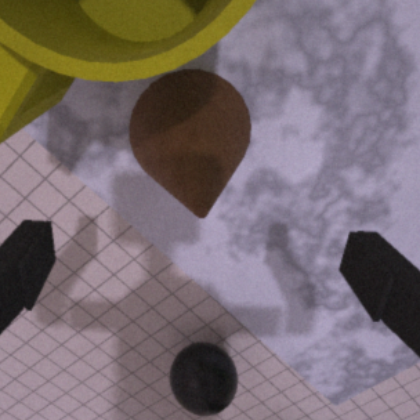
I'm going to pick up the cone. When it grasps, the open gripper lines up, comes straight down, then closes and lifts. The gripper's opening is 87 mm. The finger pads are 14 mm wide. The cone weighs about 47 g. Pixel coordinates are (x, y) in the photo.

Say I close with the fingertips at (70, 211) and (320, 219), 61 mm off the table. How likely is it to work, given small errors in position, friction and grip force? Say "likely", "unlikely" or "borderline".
borderline
